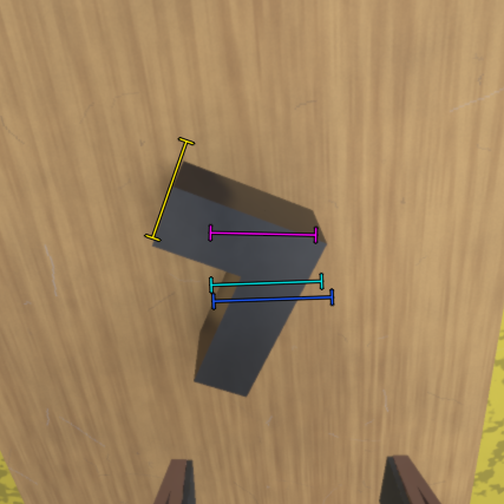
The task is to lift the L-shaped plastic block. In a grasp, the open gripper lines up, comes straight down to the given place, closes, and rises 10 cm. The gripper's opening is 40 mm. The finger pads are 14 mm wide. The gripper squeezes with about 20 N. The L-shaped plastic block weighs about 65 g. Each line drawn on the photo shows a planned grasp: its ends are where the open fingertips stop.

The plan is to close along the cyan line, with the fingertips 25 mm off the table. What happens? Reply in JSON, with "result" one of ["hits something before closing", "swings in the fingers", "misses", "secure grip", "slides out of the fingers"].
{"result": "secure grip"}
